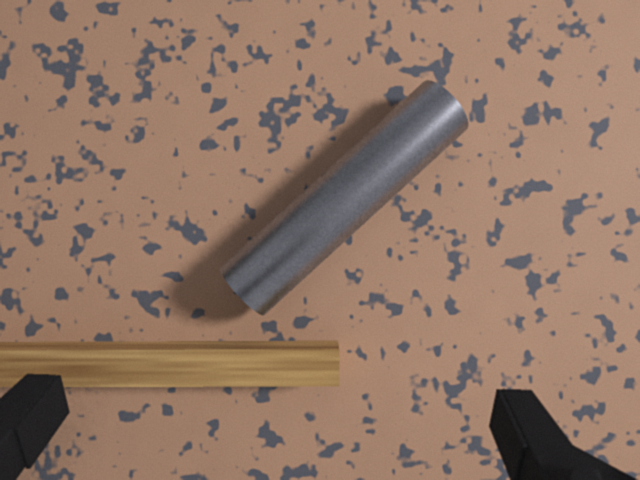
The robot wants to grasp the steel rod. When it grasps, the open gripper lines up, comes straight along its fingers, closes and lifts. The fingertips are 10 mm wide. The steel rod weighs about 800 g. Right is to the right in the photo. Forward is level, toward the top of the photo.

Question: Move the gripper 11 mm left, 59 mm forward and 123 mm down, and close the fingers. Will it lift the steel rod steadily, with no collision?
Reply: No.
